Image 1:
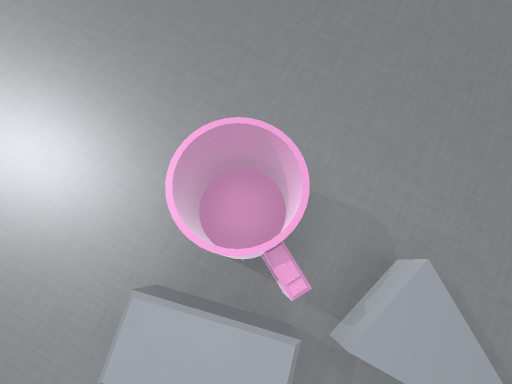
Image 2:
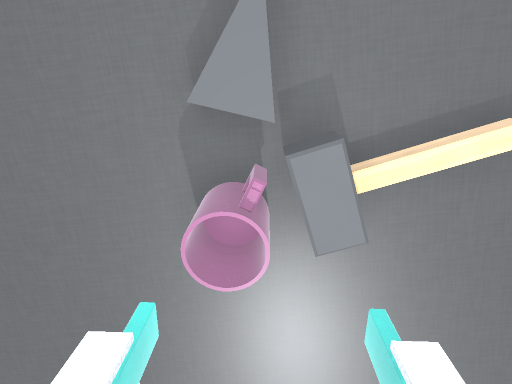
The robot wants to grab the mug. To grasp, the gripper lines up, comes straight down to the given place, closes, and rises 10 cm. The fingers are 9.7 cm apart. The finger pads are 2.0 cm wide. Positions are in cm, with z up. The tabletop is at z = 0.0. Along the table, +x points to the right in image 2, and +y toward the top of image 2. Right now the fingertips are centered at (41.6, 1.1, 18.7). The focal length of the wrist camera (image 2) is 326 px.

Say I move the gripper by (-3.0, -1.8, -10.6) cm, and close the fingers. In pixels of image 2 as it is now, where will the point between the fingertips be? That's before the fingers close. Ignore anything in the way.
(224, 247)

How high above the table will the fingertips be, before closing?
8.1 cm

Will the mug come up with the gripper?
No
